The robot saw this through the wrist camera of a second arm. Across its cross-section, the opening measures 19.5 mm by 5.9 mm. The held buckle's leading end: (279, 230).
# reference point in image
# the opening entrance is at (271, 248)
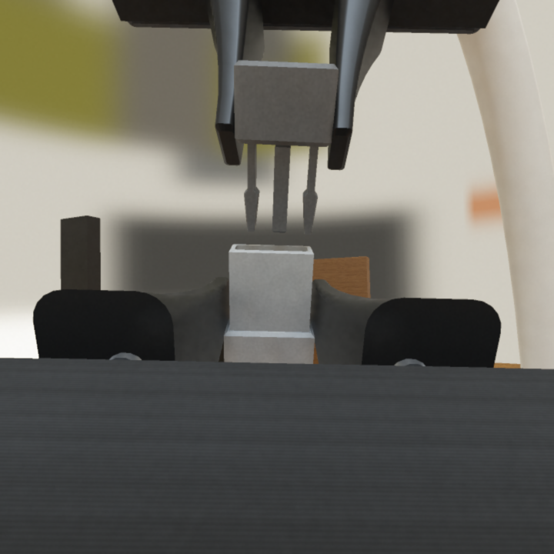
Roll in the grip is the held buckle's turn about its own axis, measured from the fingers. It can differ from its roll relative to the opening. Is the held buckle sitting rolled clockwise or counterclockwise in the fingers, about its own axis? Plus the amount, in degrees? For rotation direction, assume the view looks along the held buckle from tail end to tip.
3° counterclockwise
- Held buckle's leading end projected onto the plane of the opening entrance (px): (278, 247)
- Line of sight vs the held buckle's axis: 71°
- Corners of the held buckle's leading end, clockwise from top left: (249, 225), (310, 228), (311, 234), (247, 231)
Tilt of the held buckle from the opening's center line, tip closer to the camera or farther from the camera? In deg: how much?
9° farther
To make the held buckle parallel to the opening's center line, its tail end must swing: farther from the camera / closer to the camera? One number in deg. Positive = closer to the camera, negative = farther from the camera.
-9
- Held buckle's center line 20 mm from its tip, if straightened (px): (281, 151)
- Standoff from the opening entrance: 5 mm
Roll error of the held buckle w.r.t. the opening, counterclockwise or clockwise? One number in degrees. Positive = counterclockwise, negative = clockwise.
-2
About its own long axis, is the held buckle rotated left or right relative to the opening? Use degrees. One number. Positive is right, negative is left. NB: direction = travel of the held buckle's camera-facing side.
-2
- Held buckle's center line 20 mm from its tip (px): (282, 151)
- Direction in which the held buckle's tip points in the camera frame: [-0.04, 0.90, 0.44]
